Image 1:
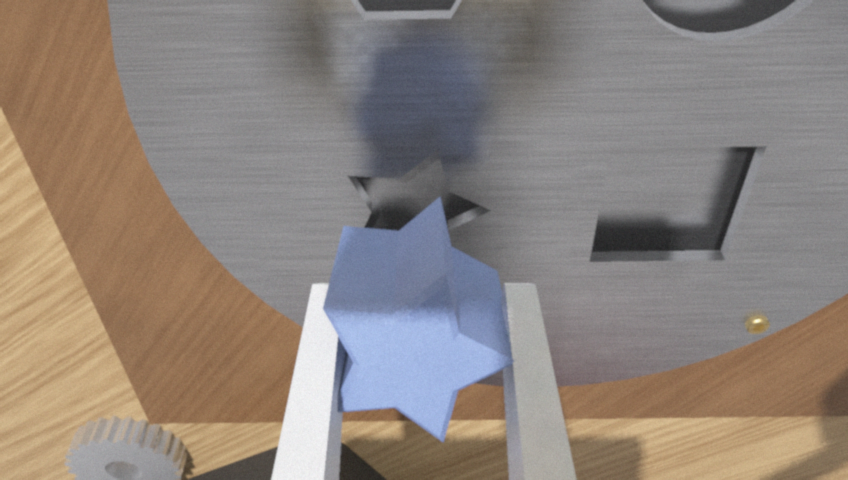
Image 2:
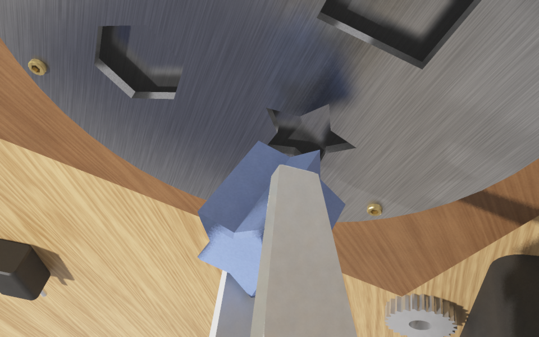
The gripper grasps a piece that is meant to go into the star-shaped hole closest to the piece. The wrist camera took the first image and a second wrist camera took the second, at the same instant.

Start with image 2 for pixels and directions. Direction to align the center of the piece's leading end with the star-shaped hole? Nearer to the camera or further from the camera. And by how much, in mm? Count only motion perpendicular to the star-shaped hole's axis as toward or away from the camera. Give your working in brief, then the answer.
Image 2: leading end at [296, 179], star-shaped hole at [305, 138]
Image 1: leading end at [413, 268], star-shaped hole at [413, 211]
Let g be the gap along the axis, d the offset away from image 2's camera, and s the offset to the right in image 2
s ≈ -0.1 mm
In image 2 it looks 14.4 mm out along the axis: 0.71 g + 0.71 d = 14.4
In image 1 it looks 0.1 mm across the axis (right is positive): -0.95 d + 0.32 s = 0.1
Solving: g = 20.4 mm, d = -0.1 mm
Final answer: further, 0.1 mm
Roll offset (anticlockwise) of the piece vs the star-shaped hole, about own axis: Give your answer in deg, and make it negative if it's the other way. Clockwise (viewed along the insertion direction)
-1
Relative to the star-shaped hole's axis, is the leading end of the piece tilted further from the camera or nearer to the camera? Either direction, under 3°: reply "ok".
further
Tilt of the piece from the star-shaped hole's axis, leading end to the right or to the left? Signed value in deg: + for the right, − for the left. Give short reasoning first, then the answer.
Leading end at [296, 179]
30 mm back along its center line: [253, 240]
If it were straight, that would be at [279, 255]
The difference has a component of 28.2 px to the left
At about 3.36 px/mm, that's 28.2 / 3.36 = 8.4 mm
Its tail end leans asin(8.4 / 30) = 16° that way, so its leading end points to the right
Final answer: 16
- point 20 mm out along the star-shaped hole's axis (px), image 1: [413, 267]
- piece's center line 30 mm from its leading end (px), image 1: [412, 340]
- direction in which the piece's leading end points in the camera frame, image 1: [0.00, -0.41, 0.91]
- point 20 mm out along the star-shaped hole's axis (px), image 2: [296, 178]
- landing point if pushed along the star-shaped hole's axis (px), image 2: [305, 137]
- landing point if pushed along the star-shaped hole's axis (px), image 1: [414, 211]
